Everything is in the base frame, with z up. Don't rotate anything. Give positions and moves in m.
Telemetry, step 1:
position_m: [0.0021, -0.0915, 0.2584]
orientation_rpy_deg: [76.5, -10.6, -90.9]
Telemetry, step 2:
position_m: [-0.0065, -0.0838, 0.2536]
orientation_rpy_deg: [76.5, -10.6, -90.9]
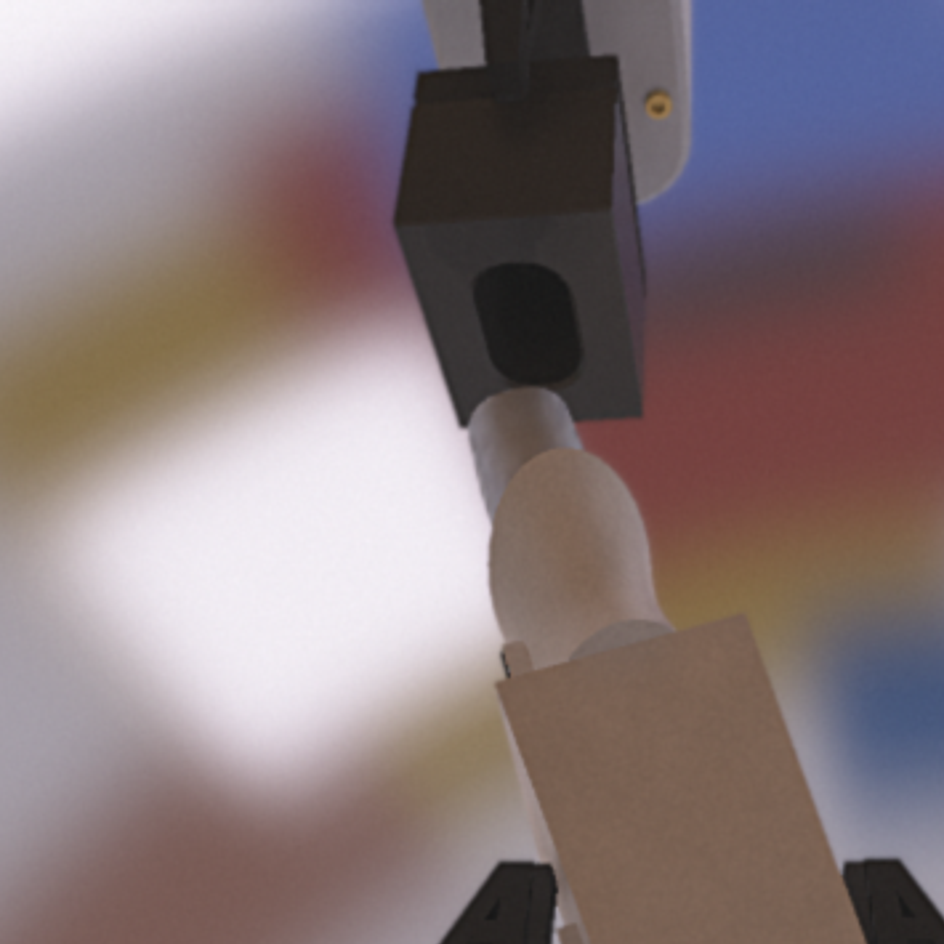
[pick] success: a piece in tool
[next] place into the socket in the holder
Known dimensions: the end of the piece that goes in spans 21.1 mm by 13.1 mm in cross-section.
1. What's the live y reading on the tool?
-0.0838 m
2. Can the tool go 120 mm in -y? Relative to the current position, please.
[0.0000, -0.1200, 0.0000]
